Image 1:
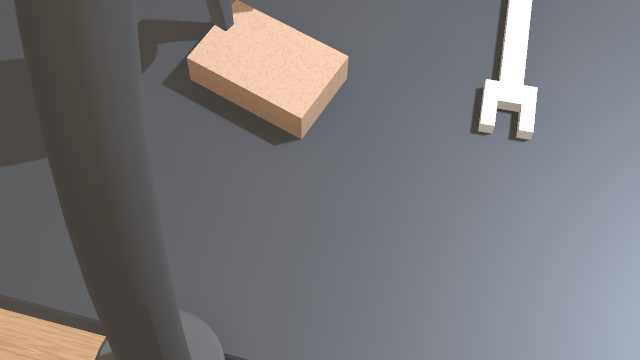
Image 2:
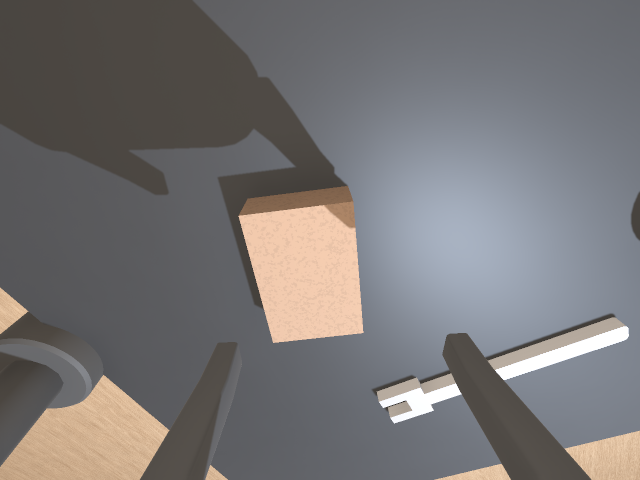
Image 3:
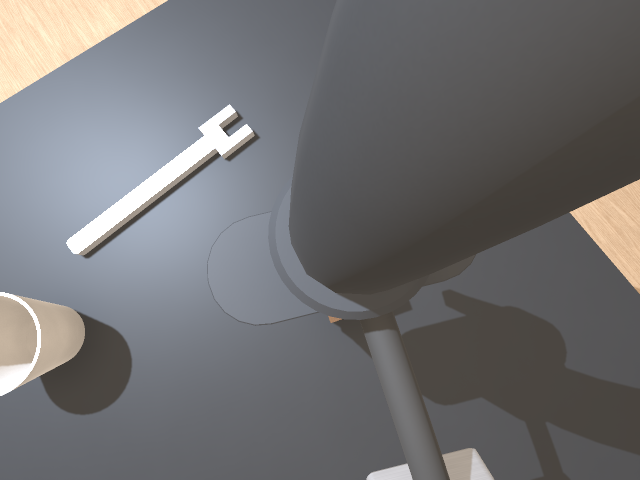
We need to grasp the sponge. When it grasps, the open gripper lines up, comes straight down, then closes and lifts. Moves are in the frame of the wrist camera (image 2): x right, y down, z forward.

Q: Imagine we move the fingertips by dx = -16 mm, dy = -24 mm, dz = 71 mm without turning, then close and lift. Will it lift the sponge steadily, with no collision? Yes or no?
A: Yes

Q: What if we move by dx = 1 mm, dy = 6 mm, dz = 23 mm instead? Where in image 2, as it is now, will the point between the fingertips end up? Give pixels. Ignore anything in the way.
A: (340, 345)

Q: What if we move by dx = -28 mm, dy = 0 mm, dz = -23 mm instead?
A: (275, 370)
